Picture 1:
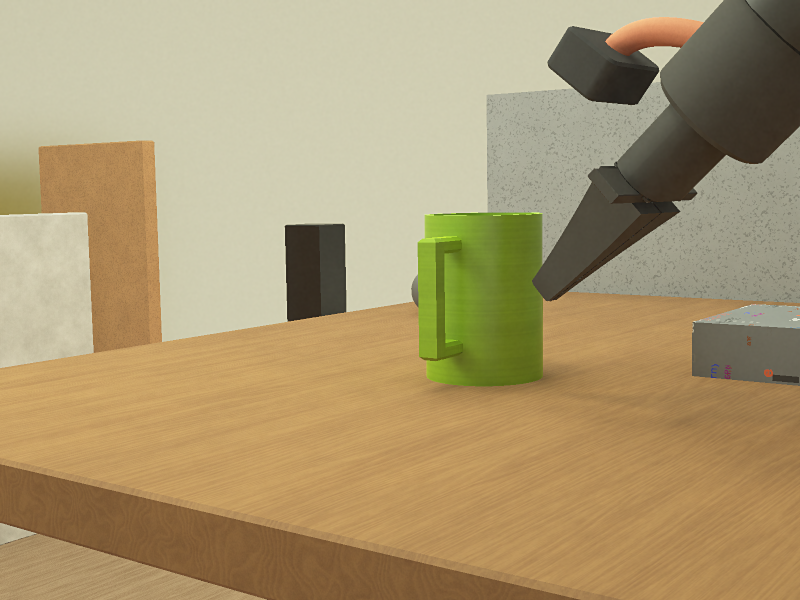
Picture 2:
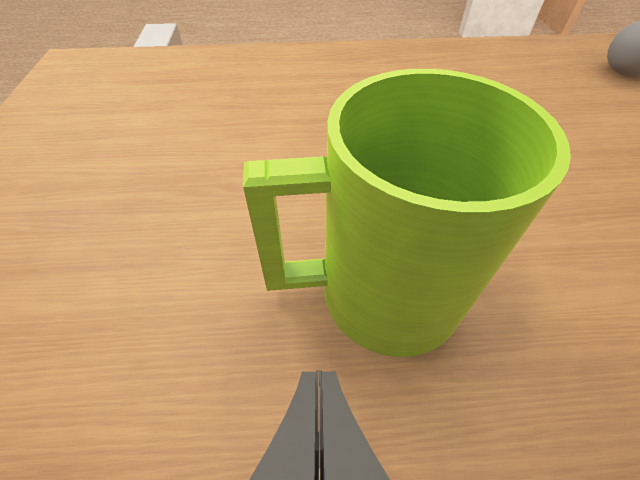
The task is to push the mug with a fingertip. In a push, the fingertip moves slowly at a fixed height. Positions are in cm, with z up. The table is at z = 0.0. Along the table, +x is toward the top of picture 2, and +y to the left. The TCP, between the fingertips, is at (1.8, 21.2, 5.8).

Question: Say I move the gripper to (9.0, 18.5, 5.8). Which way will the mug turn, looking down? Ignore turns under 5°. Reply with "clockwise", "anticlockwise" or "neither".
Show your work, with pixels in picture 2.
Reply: The push goes from (318, 393) to (386, 206).
In picture 2, it goes mostly up.
The center of mass is at (393, 239). Projected to the push's height, it's at (399, 216).
The push's line passes left of the center of mass.
Pushing up, left of the center of mass, turns it clockwise.
Answer: clockwise
